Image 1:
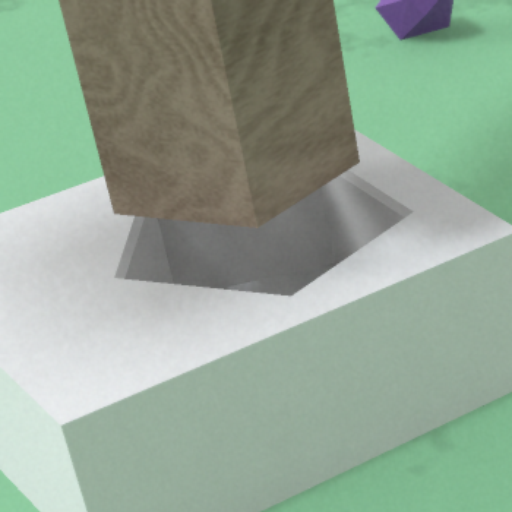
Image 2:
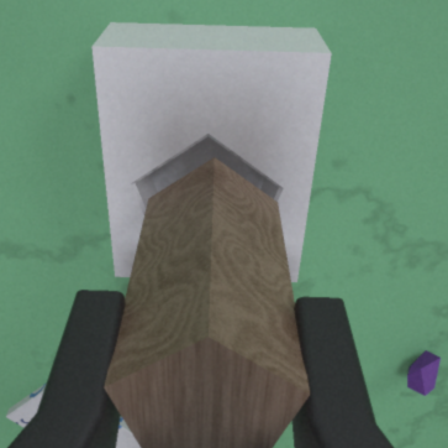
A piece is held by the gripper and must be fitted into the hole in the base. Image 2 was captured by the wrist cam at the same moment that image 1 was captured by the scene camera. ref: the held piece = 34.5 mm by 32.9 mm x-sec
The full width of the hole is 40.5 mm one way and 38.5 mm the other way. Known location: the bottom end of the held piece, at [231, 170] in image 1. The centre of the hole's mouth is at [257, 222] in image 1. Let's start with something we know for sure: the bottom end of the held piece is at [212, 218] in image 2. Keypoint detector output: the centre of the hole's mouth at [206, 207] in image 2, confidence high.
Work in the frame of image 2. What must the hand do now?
Move the piece 2 mm left. Then guide it straight in.
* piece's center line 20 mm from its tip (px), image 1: [203, 37]
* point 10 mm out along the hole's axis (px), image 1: [244, 159]
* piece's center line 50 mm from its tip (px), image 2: [208, 354]
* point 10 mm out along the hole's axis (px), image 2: [205, 226]
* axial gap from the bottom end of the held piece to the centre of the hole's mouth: 8 mm
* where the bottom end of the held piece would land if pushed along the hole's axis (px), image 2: [213, 203]
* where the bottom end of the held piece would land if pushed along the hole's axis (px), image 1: [242, 221]
